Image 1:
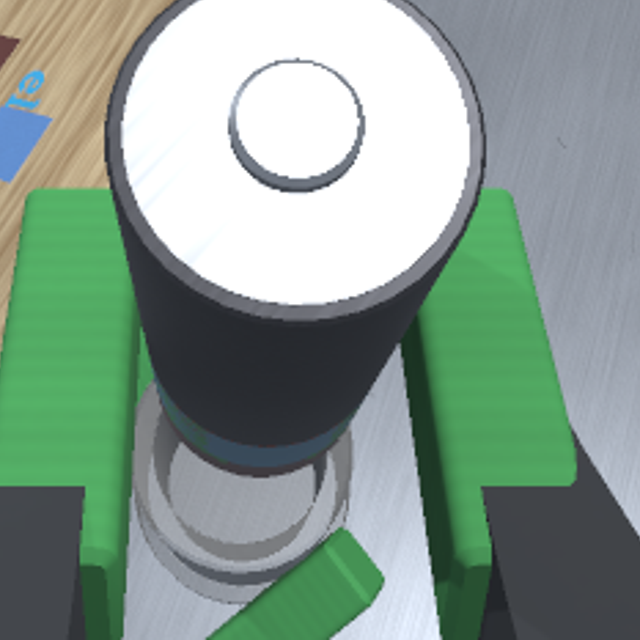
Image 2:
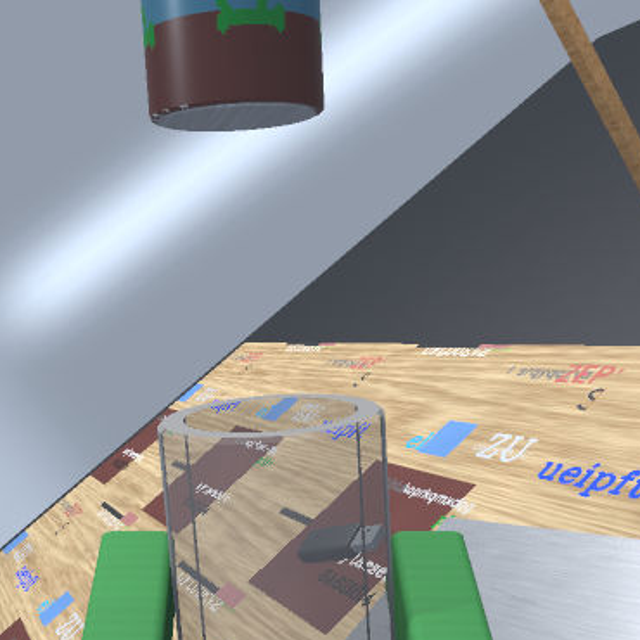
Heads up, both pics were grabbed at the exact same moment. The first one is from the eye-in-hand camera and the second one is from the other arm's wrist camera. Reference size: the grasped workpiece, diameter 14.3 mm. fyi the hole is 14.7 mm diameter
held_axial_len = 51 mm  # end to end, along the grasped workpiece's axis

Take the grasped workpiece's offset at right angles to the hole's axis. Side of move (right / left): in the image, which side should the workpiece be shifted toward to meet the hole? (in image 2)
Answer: Right
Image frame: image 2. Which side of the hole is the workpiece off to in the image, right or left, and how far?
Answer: Left, 0.9 mm
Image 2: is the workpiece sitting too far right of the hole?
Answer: no
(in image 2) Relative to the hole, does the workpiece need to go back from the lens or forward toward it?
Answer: Forward toward the lens, 2.6 mm.
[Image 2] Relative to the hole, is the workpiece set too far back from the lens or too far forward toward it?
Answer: Too far back from the lens, 2.6 mm.
